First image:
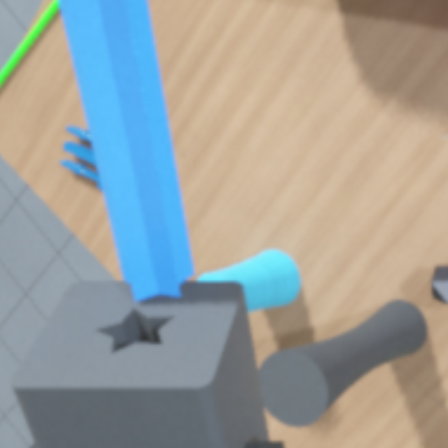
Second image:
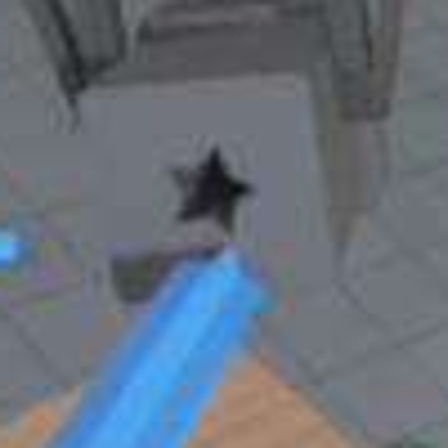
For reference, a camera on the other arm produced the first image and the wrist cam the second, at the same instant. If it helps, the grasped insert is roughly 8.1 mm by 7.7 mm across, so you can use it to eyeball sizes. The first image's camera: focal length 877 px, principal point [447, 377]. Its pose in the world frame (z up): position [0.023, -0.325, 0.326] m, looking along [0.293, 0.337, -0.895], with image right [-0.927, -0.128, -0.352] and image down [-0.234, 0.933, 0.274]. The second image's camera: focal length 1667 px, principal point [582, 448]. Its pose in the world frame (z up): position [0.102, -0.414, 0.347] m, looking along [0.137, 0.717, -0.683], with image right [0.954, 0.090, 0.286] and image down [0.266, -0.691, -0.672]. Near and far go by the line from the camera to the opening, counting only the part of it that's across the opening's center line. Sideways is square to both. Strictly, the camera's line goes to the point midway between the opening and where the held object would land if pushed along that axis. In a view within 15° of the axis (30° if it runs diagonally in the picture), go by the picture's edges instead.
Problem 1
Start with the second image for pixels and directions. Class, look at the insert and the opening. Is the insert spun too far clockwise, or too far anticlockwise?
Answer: clockwise

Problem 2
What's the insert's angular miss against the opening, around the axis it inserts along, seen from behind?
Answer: 5.4 degrees clockwise

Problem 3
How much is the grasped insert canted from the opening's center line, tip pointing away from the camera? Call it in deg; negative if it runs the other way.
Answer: -1.2

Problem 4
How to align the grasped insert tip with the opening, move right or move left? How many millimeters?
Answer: Left, 5 mm

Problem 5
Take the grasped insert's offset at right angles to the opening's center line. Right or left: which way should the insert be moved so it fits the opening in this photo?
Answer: left

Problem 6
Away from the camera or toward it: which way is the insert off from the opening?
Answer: away

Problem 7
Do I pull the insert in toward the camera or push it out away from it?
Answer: Pull it in toward the camera, 7 mm.
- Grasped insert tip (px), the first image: [159, 285]
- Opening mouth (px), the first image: [135, 330]
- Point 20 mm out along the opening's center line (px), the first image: [89, 158]
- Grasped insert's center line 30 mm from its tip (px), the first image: [105, 19]
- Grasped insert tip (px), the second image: [221, 285]
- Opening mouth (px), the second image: [209, 192]
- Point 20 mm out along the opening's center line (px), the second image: [162, 263]
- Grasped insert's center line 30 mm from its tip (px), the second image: [136, 417]
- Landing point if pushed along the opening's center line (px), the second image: [221, 284]
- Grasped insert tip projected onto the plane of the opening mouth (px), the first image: [159, 286]
